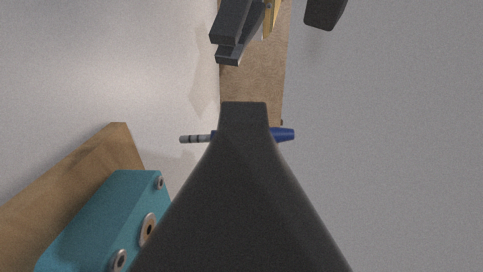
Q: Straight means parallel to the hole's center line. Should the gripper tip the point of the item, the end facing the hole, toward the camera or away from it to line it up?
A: Toward the camera

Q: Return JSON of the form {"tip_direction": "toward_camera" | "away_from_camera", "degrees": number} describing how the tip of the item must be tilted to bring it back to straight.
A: {"tip_direction": "toward_camera", "degrees": 4}

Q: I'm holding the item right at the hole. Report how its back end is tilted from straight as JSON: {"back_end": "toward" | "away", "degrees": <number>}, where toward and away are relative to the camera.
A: {"back_end": "toward", "degrees": 4}

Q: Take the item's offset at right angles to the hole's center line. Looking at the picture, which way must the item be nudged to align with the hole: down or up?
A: Down

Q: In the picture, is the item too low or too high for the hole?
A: It's too high in the picture.

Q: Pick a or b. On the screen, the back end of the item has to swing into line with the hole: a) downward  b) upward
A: a
